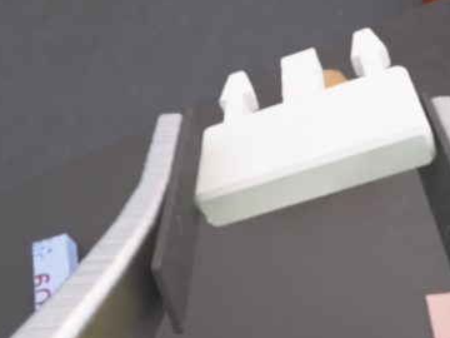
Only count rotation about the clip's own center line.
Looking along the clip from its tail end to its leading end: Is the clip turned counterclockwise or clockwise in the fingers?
Counterclockwise

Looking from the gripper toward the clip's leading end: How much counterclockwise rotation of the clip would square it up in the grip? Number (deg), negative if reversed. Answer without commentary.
-17

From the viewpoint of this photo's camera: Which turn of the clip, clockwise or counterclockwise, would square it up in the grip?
Clockwise

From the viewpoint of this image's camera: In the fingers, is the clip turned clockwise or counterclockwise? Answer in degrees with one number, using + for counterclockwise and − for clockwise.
17
